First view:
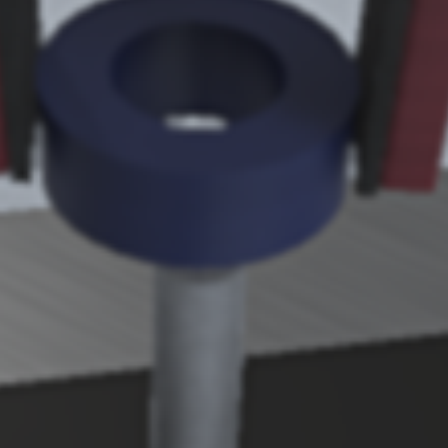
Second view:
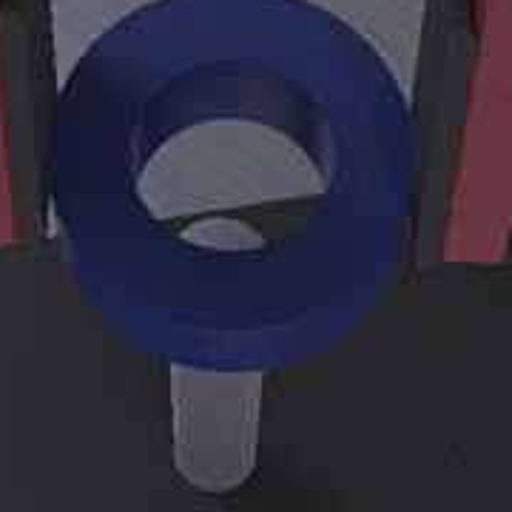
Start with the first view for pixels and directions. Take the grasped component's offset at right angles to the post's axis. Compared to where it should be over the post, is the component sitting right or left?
left

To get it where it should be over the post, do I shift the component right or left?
right

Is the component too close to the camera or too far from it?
Too close

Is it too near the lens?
Yes
